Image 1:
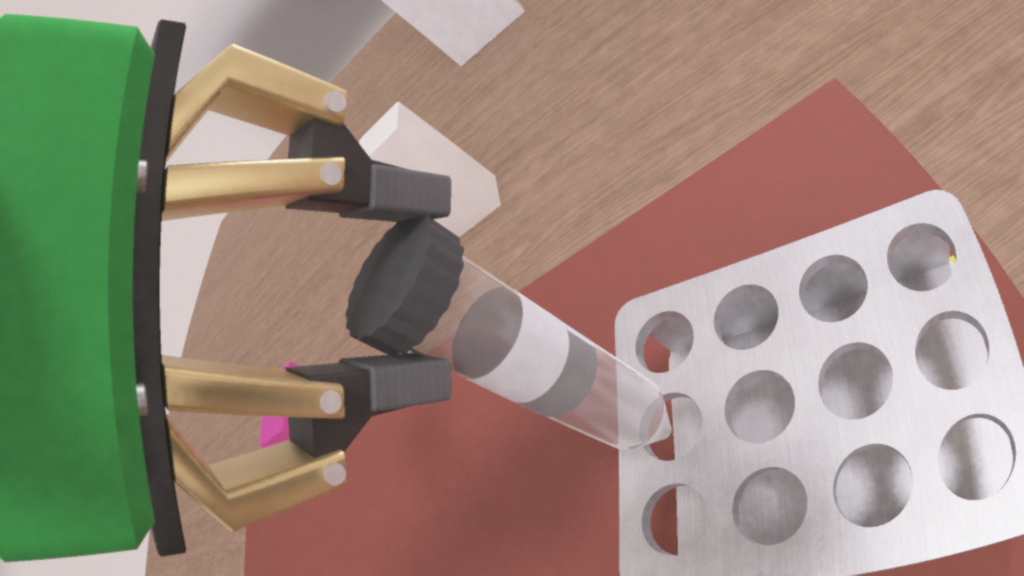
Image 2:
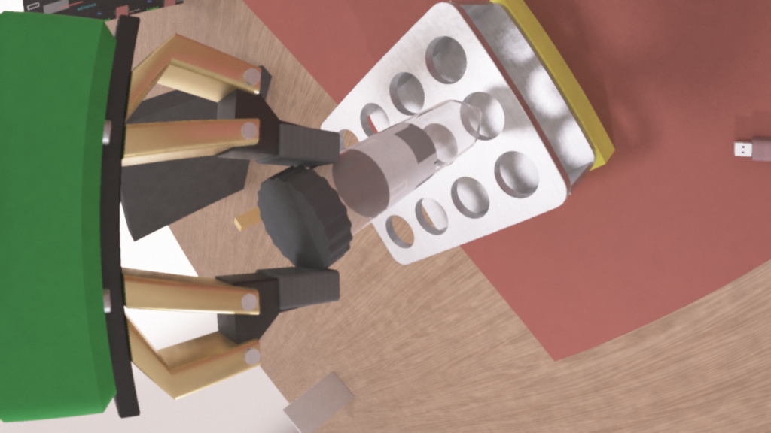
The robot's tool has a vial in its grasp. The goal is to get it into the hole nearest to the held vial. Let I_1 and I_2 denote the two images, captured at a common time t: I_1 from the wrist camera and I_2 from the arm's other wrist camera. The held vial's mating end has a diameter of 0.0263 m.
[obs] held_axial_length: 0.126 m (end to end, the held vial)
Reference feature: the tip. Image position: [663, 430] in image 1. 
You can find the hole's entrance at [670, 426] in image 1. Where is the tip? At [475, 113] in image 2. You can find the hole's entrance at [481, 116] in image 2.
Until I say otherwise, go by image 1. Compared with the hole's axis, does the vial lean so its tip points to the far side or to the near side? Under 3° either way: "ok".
near side
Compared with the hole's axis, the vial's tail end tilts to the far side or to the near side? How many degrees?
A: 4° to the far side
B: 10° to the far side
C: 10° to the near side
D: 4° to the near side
A
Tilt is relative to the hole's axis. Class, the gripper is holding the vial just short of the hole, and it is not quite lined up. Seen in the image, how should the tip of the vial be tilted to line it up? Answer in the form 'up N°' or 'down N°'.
up 2°
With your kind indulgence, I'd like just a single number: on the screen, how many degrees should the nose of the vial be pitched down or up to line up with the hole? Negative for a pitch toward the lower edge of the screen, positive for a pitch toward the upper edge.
+2°
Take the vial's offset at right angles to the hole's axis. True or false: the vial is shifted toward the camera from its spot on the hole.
True
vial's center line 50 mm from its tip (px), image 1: [586, 388]
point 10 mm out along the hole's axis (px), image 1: [658, 420]
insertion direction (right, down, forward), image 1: [0.66, 0.41, 0.63]
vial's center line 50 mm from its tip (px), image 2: [425, 143]
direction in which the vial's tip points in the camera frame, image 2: [0.60, -0.46, 0.66]
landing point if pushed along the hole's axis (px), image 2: [479, 111]
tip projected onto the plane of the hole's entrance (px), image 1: [668, 433]
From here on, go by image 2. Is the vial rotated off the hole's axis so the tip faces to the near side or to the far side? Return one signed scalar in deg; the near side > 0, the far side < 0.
-3
